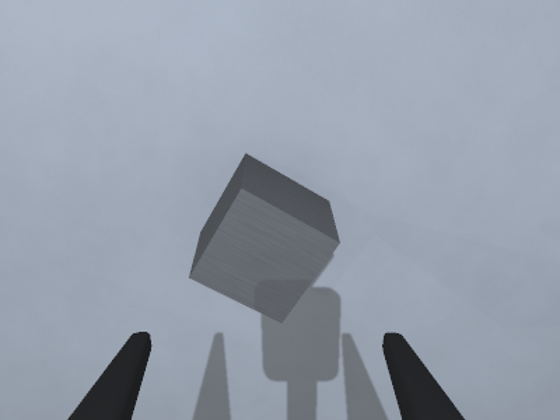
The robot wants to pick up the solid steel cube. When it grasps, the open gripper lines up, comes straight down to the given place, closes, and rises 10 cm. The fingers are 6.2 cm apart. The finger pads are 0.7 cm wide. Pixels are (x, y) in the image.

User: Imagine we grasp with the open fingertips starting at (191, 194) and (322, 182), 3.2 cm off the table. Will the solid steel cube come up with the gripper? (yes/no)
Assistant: no
